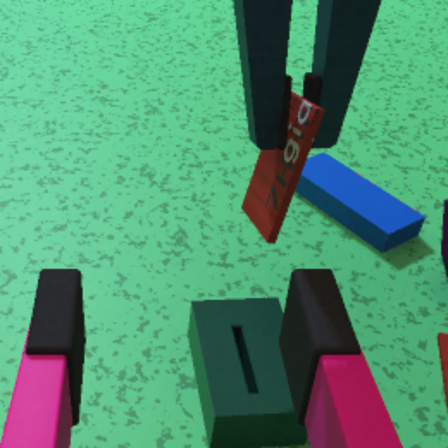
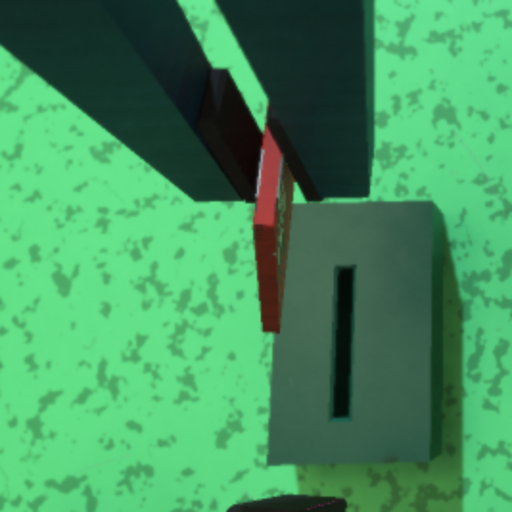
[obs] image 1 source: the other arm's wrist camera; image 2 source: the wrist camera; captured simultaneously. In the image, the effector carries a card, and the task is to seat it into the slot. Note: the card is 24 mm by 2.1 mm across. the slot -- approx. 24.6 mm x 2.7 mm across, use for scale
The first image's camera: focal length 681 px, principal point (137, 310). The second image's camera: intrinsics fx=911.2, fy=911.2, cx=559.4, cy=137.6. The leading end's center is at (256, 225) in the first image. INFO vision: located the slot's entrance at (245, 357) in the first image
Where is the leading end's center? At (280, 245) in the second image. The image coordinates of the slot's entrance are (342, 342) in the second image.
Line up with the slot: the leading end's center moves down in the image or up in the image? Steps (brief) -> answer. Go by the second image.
Leading end at (280, 245), slot at (342, 342)
Gap along the axis ≈ 37.0 mm
Pushed straight in, it lands at (346, 273)
Its miss has a component of 68.8 px up in the image
Scale that way ≈ 6.0 px/mm
Offset = 68.8 / 6.0 = 11.5 mm
Answer: down

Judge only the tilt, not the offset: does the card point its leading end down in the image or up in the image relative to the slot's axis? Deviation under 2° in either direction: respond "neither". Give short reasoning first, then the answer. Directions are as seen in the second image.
Leading end at (280, 245)
20 mm back along its center line: (277, 174)
If it were straight, that would be at (225, 221)
The difference has a component of 49.6 px up in the image
At about 8.85 px/mm, that's 49.6 / 8.85 = 5.6 mm
Its back end leans asin(5.6 / 20) = 16° that way, so its leading end points down in the image
Answer: down

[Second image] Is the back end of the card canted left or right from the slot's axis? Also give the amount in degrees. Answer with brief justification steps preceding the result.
Leading end at (280, 245)
20 mm back along its center line: (277, 174)
If it were straight, that would be at (225, 221)
The difference has a component of 44.2 px right
At about 8.93 px/mm, that's 44.2 / 8.93 = 4.9 mm
Its back end leans asin(4.9 / 20) = 14° that way, so its leading end points left
Answer: right, 14°

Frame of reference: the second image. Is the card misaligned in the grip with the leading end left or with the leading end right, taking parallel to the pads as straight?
left

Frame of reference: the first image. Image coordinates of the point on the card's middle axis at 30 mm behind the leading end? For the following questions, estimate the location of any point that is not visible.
(299, 106)

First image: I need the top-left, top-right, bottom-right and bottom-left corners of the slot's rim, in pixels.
(232, 326), (241, 326), (259, 392), (249, 392)

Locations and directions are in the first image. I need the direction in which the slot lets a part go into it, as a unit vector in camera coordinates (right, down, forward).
[-0.02, 0.72, 0.70]

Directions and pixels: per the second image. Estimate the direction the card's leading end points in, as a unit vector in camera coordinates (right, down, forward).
[-0.24, 0.50, 0.83]

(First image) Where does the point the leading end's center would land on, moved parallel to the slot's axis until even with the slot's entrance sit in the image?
(238, 328)
